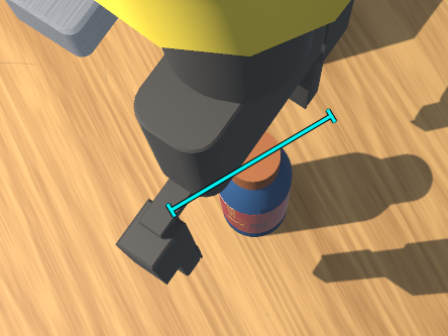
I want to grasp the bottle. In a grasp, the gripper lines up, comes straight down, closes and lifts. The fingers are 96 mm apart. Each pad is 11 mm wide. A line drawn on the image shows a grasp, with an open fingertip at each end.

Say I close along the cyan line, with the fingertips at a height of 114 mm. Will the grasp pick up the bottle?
Yes.
